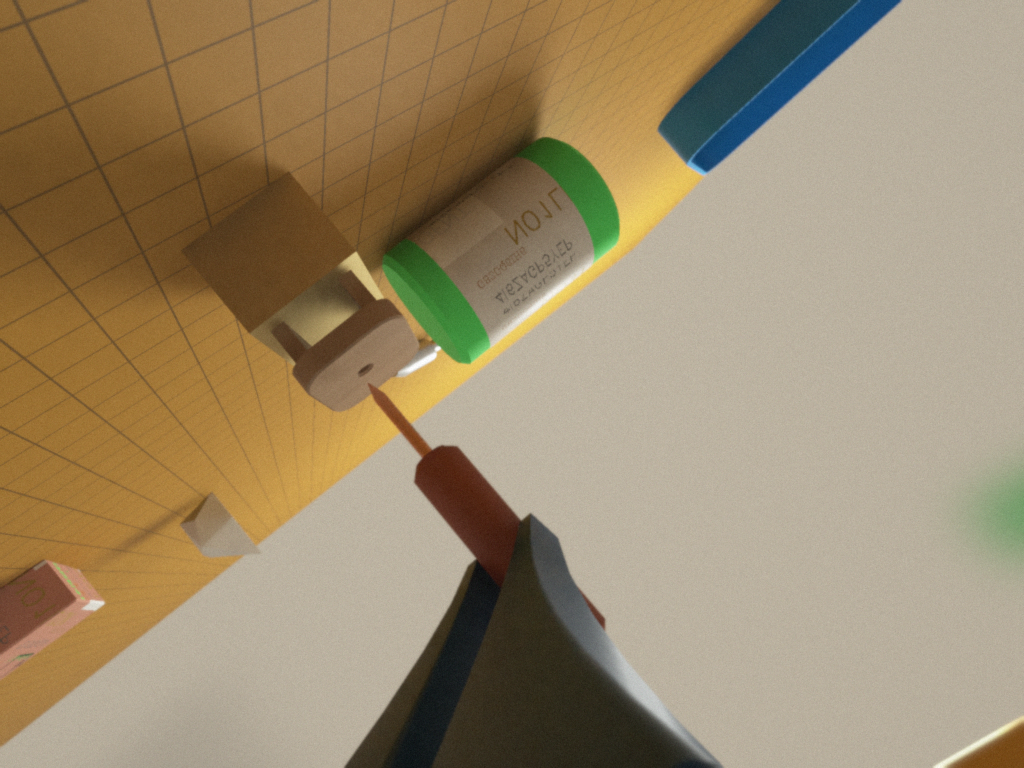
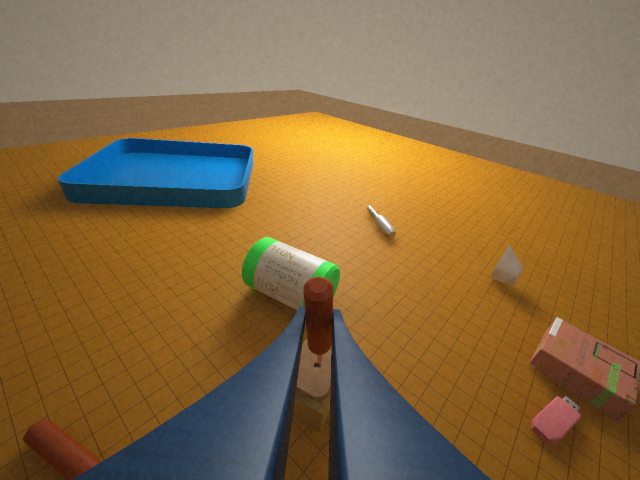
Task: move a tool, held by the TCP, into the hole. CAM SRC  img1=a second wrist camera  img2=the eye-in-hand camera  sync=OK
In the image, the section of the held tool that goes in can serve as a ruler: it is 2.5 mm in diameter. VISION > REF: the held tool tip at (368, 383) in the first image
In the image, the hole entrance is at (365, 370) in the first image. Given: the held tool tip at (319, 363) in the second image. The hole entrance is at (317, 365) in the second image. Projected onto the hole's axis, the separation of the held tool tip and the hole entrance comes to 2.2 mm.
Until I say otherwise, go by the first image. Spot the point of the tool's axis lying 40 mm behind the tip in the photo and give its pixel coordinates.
(503, 544)
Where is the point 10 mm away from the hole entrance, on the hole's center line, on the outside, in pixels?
(397, 408)
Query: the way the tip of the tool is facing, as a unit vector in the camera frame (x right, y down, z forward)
[-0.65, -0.72, 0.23]
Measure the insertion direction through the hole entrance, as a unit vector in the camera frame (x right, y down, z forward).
[-0.65, -0.74, 0.18]
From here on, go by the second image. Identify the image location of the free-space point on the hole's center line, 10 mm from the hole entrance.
(317, 355)
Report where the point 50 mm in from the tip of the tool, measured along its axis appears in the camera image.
(318, 306)
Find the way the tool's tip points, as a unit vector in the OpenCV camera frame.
[0.01, 0.72, 0.70]
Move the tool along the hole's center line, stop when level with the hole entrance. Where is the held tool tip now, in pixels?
(319, 365)
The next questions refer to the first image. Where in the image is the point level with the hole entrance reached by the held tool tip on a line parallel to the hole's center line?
(361, 375)
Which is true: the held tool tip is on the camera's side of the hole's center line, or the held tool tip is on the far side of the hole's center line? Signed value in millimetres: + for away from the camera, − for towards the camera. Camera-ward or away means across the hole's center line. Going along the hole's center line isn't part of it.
0.7
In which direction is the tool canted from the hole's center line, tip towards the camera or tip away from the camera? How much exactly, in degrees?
Away, 3°
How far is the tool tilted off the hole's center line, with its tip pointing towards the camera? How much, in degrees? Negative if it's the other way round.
-3
